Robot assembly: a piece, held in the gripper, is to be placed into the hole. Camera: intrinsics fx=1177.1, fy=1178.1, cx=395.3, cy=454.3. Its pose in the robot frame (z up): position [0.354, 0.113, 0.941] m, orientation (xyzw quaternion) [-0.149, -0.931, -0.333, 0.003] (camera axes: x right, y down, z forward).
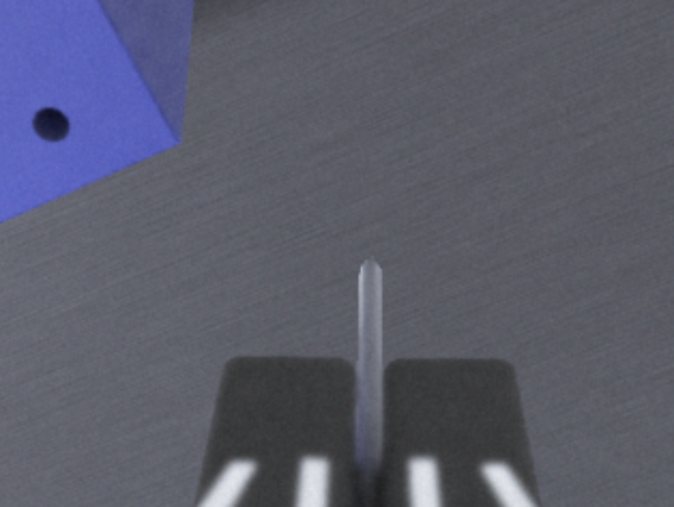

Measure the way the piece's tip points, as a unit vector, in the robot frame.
[-0.07, 0.09, -0.99]

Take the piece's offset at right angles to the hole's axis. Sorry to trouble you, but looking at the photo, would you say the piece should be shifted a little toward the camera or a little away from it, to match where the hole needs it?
toward

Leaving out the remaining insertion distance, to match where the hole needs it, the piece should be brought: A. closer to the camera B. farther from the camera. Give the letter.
A

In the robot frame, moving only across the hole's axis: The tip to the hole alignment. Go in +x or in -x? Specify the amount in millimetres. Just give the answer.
+x, 27.3 mm

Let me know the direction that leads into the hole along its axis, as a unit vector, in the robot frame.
[0.00, 0.00, -1.00]

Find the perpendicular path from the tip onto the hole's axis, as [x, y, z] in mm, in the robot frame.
[27.3, -23.9, 0.0]

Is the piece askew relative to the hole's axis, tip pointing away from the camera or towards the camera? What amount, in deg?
Away, 3 deg

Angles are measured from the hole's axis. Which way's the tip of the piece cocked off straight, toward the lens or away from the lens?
Away

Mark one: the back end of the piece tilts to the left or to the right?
left

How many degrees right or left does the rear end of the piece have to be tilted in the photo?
6° right.

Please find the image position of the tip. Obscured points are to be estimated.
(370,257)

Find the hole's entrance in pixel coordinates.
(51,124)

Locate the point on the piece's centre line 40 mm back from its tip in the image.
(368,462)

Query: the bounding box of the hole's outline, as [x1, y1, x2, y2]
[32, 107, 69, 142]

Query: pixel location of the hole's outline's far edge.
(52,142)

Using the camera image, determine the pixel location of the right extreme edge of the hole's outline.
(69,126)

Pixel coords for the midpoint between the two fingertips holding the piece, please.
(369,439)

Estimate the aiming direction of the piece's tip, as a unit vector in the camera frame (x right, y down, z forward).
[-0.01, -0.57, 0.82]

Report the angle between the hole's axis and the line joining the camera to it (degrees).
24 deg

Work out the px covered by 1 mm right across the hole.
9.9

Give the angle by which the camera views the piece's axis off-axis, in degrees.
25 deg

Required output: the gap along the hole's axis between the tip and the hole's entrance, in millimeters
3.9 mm

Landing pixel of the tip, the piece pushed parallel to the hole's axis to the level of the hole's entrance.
(367,241)
